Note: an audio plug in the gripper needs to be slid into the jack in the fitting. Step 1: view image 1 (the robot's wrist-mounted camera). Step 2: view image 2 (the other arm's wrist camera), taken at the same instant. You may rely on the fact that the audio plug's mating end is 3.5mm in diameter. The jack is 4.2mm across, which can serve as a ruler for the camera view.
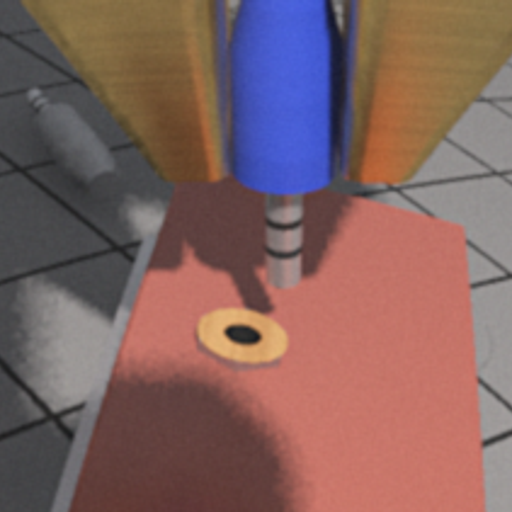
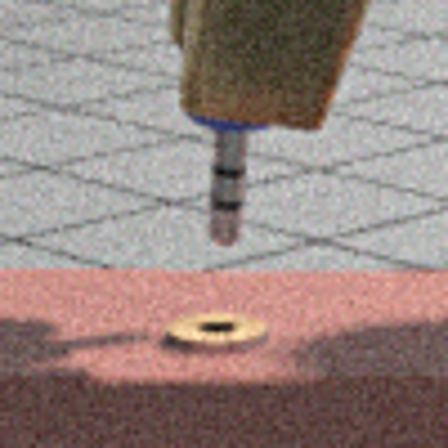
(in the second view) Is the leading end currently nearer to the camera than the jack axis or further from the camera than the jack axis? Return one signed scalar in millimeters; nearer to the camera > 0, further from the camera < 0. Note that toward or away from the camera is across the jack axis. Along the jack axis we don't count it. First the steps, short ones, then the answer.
The second view: leading end at (224, 241), jack at (217, 328)
The first view: leading end at (283, 282), jack at (242, 334)
Let g be the gap along the axis, d the offset away from the second view's camera, and s the offset to the right in the second view
s ≈ 0.9 mm
In the second view it looks 8.7 mm out along the axis: 0.96 g + 0.29 d = 8.7
In the first view it looks 2.7 mm across the axis (right is positive): 1.0 d + 0.05 s = 2.7
Solving: g = 8.3 mm, d = 2.7 mm
Answer: -2.7

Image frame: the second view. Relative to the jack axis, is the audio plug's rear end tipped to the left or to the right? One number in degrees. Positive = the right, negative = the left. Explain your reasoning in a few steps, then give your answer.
Leading end at (224, 241)
10 mm back along its center line: (230, 149)
If it were straight, that would be at (223, 142)
The difference has a component of 7.0 px to the right
At about 10.15 px/mm, that's 7.0 / 10.15 = 0.7 mm
Its rear end leans asin(0.7 / 10) = 4° that way, so its leading end points to the left
Answer: 4

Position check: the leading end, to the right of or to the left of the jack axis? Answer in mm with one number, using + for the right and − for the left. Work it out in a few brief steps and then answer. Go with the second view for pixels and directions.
Leading end at (224, 241), jack at (217, 328)
Gap along the axis ≈ 8.3 mm
Pushed straight in, it lands at (225, 320)
Its miss has a component of 8.5 px to the right
Scale that way ≈ 9.91 px/mm
Offset = 8.5 / 9.91 = 0.9 mm
Answer: 0.9

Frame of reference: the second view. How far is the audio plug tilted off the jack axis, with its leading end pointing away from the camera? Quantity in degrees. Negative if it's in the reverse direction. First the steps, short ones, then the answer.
If it were straight, the audio plug would be seen about 75° from end-on
It's seen about 64° from end-on
Its rear end leans 75 - 64 = 11° nearer to the camera, so its leading end points further from the camera
Answer: 11
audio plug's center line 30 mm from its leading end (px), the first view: (286, 18)
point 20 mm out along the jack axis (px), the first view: (282, 177)
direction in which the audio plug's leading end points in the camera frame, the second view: [-0.09, 0.82, 0.56]
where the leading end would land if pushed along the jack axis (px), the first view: (266, 344)
